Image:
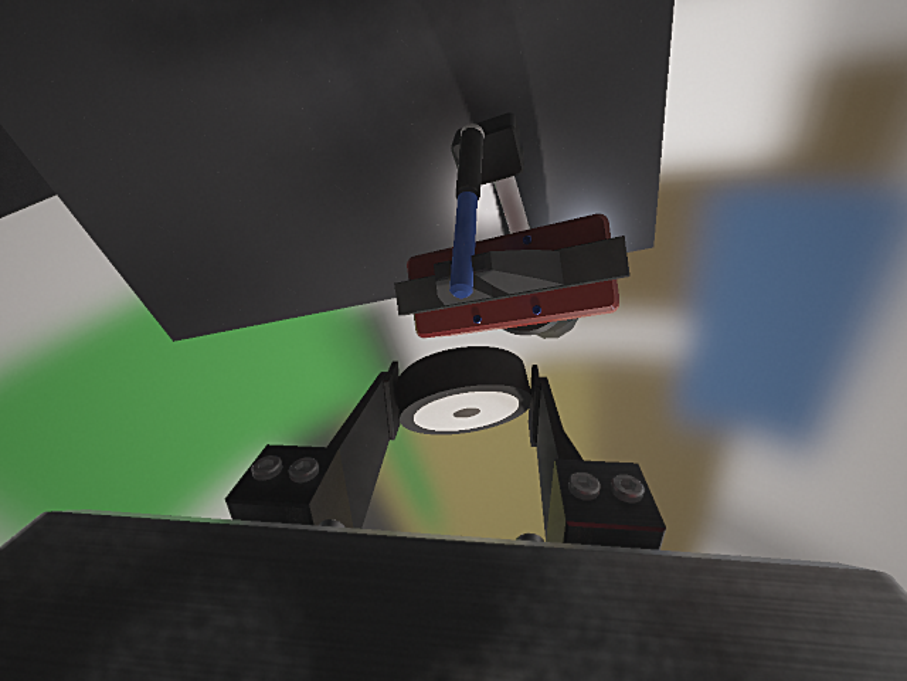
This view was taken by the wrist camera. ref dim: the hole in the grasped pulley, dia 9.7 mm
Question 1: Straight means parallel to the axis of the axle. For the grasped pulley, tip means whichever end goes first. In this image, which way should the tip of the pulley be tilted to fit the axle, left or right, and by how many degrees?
Right, 12 degrees
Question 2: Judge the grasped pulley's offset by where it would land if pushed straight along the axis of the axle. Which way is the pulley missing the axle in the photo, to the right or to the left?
It's missing it to the right.
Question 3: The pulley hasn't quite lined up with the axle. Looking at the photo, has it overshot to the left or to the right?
It has overshot to the right.
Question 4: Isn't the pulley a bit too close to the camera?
No
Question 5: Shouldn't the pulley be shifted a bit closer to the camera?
Yes
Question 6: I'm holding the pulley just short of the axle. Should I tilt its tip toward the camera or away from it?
Toward the camera.
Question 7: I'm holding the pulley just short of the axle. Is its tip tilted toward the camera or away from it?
Away from the camera.
